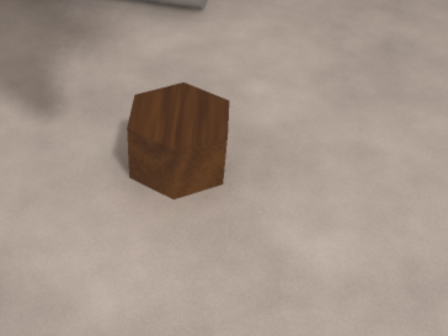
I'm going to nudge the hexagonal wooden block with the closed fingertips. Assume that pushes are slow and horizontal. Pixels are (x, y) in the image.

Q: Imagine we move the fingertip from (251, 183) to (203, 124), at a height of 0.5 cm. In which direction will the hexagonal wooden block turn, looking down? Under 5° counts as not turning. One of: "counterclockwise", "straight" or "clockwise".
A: counterclockwise
